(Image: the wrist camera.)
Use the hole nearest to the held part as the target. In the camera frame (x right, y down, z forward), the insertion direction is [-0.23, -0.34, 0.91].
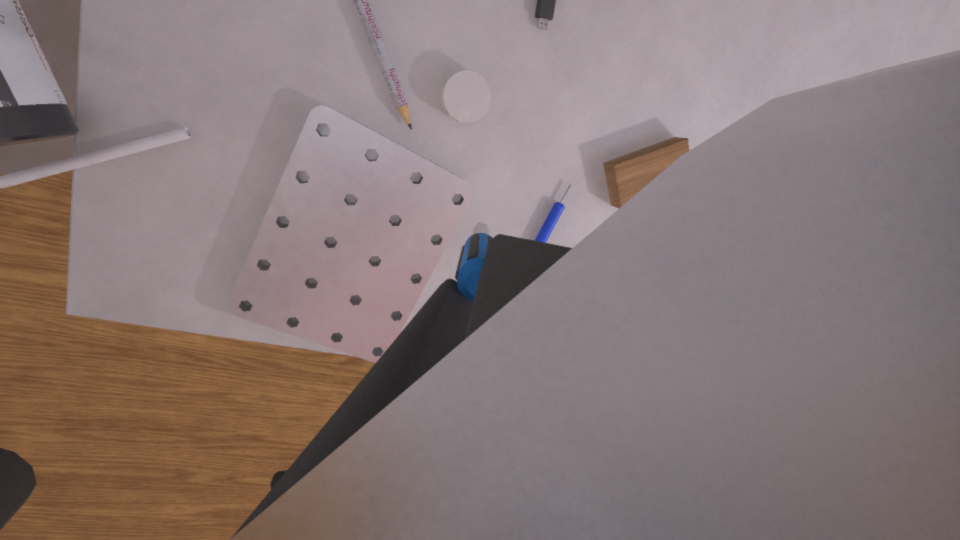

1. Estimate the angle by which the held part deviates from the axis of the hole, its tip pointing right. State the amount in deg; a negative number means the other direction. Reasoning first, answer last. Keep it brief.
Tip at (481, 229)
50 mm back along its center line: (480, 243)
If it were straight, that would be at (502, 253)
The difference has a component of 21.1 px left
At about 1.86 px/mm, that's 21.1 / 1.86 = 11.3 mm
Its back end leans asin(11.3 / 50) = 13° that way, so its tip points right
=> 13
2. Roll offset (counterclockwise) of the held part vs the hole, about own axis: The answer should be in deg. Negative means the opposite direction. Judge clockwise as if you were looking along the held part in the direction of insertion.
-19
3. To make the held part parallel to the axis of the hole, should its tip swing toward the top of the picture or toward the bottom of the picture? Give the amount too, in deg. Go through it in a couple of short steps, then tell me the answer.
Tip at (481, 229)
50 mm back along its center line: (480, 243)
If it were straight, that would be at (502, 253)
The difference has a component of 10.9 px toward the top of the picture
At about 1.83 px/mm, that's 10.9 / 1.83 = 6.0 mm
Its back end leans asin(6.0 / 50) = 7° that way, so its tip points toward the bottom of the picture
=> Up, 7 deg
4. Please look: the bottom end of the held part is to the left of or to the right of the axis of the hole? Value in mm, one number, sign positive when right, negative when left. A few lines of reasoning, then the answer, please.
Tip at (481, 229), hole at (457, 199)
Gap along the axis ≈ 89.7 mm
Pushed straight in, it lands at (456, 201)
Its miss has a component of 1.2 px left
Scale that way ≈ 1.21 px/mm
Offset = 1.2 / 1.21 = 1.0 mm
=> -1.0
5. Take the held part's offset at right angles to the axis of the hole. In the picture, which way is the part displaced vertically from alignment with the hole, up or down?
Down
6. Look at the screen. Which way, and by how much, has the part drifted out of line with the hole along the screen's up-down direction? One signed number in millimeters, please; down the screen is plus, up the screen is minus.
+1.4 mm
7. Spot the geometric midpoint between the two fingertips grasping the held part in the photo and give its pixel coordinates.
(483, 276)
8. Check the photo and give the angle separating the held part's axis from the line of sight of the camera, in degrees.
8 deg
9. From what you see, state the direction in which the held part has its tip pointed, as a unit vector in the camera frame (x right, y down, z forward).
[0.00, -0.23, 0.97]
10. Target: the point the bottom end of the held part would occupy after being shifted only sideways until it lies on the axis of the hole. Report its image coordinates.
(482, 227)
